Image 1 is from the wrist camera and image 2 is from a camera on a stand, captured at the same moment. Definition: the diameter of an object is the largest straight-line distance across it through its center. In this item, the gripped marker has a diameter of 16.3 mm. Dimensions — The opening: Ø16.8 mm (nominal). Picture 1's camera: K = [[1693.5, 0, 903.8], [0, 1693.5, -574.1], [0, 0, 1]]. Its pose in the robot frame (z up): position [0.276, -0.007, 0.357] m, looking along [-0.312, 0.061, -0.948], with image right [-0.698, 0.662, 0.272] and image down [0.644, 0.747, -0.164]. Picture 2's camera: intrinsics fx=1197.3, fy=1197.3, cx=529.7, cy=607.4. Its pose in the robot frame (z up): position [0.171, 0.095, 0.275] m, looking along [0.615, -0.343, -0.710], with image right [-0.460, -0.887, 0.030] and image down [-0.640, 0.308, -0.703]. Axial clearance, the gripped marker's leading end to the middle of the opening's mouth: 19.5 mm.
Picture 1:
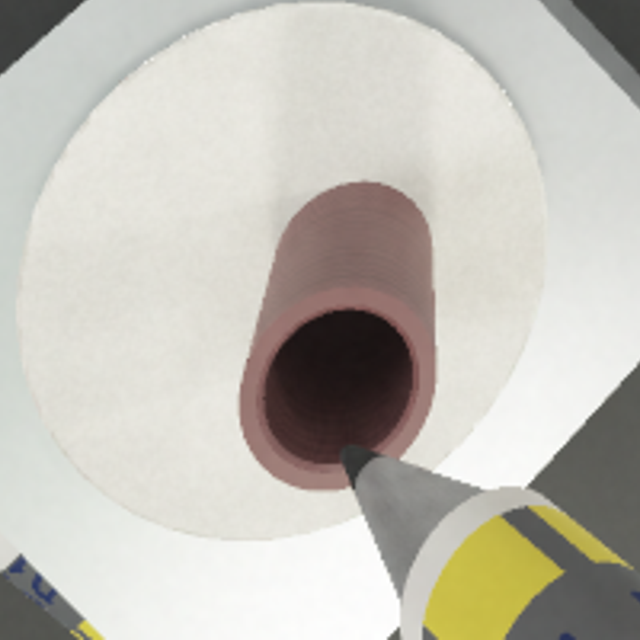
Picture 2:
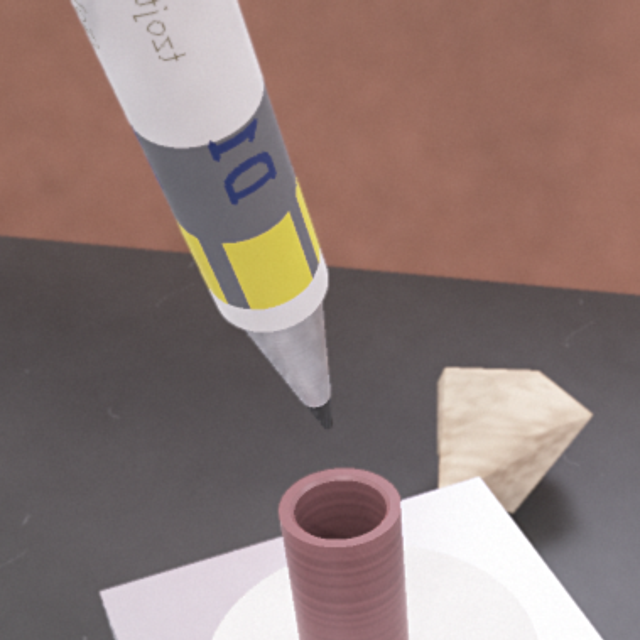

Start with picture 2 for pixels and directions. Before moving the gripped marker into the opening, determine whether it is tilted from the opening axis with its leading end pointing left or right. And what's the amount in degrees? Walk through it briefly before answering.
Leading end at (328, 425)
50 mm back along its center line: (244, 218)
If it were straight, that would be at (295, 135)
The difference has a component of 58.6 px left
At about 7.48 px/mm, that's 58.6 / 7.48 = 7.8 mm
Its back end leans asin(7.8 / 50) = 9° that way, so its leading end points right
Answer: right, 9 deg
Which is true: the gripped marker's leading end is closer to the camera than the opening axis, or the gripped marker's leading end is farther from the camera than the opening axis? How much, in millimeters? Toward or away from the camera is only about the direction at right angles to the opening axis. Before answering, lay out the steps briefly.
Picture 2: leading end at (328, 425), opening at (340, 506)
Picture 1: leading end at (347, 452), opening at (338, 388)
Let g be the gap along the axis, d the offset away from picture 2's camera, and s the offset to the right in picture 2
s ≈ -0.6 mm
In picture 2 it looks 13.9 mm out along the axis: 0.76 g + 0.64 d = 13.9
In picture 1 it looks 1.7 mm across the axis (right is positive): -0.86 d - 0.51 s = 1.7
Solving: g = 19.7 mm, d = -1.6 mm
Answer: closer, 1.6 mm
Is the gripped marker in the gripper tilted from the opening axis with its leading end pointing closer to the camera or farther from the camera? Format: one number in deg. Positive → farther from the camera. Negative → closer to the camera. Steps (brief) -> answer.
If it were straight, the gripped marker would be seen about 54° from end-on
It's seen about 35° from end-on
Its back end leans 54 - 35 = 19° closer to the camera, so its leading end points farther from the camera
Answer: 19
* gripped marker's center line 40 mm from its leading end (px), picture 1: (504, 603)
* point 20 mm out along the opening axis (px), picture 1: (330, 458)
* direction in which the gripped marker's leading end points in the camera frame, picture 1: [-0.60, 0.14, 0.78]
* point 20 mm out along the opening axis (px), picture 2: (330, 416)
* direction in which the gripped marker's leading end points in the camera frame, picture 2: [0.07, 0.41, 0.91]
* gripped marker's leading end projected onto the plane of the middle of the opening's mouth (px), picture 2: (337, 512)
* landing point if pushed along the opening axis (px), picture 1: (354, 384)
